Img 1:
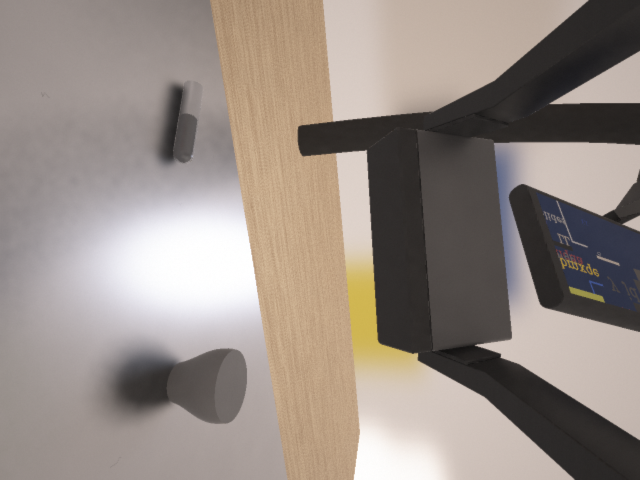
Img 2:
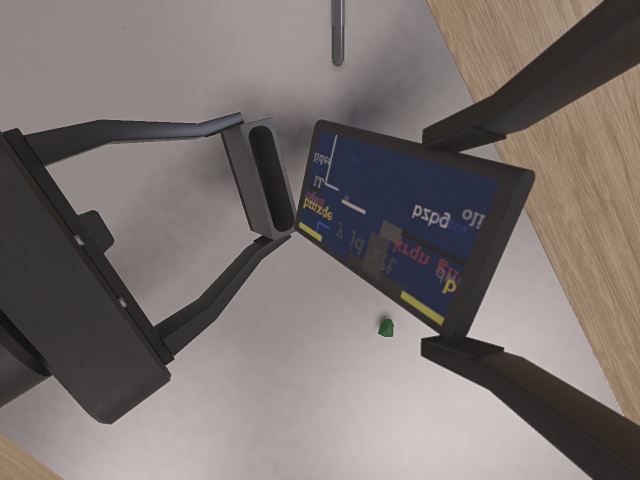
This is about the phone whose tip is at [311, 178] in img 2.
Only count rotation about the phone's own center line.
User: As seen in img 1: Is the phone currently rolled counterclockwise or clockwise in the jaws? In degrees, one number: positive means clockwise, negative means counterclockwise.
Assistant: +2

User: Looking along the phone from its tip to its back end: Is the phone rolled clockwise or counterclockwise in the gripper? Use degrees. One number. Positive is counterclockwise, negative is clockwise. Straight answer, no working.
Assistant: -2

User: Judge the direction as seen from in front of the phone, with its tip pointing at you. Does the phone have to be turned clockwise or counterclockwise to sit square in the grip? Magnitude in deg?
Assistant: 2° counterclockwise
